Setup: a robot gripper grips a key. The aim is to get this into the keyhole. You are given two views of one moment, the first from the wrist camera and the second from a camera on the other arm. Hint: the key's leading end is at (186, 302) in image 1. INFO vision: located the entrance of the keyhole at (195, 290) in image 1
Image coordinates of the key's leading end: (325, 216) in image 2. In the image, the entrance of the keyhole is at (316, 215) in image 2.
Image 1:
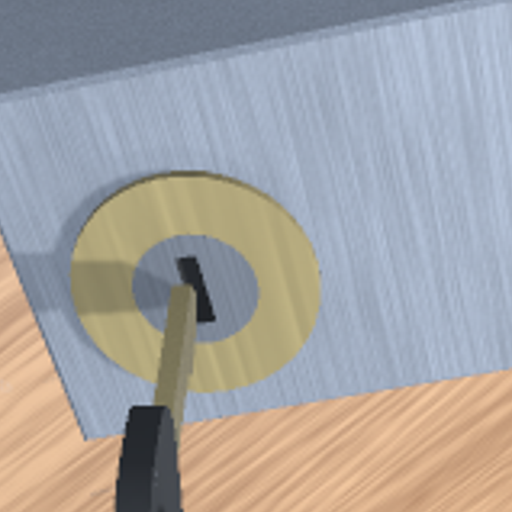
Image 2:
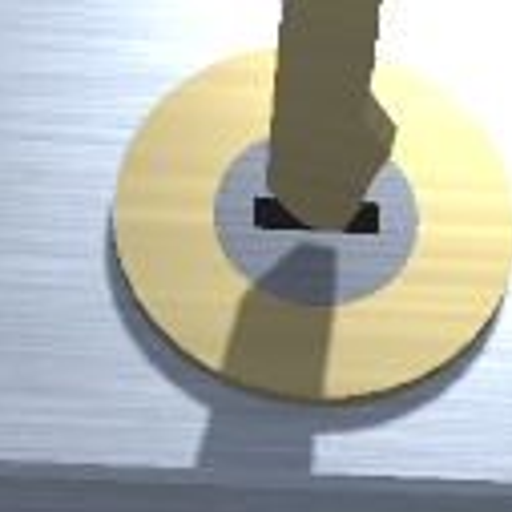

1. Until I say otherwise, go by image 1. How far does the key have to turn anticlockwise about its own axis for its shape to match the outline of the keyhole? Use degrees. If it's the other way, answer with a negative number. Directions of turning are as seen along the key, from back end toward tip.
12
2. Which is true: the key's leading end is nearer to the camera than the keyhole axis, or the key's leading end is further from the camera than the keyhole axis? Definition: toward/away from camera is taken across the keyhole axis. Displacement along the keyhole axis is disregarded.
Further
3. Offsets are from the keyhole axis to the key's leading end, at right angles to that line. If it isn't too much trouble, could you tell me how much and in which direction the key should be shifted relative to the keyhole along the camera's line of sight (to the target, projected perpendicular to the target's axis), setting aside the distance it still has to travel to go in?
1 mm toward the camera
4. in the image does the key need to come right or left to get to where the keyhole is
right
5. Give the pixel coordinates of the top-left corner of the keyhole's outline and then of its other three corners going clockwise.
(174, 259), (196, 254), (216, 320), (195, 324)
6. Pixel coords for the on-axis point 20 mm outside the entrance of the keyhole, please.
(181, 393)
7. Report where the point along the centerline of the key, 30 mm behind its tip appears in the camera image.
(162, 467)
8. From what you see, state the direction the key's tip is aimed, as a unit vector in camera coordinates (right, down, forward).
[0.00, -0.69, 0.72]
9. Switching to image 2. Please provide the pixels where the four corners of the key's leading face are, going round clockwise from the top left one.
(310, 199), (346, 207), (340, 233), (304, 225)
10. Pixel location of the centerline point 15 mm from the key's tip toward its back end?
(346, 60)
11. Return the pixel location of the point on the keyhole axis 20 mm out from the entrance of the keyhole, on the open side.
(343, 2)
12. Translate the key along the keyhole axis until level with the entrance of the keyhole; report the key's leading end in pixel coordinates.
(323, 229)
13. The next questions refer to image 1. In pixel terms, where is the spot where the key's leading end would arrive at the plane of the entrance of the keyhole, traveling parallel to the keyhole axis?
(187, 295)
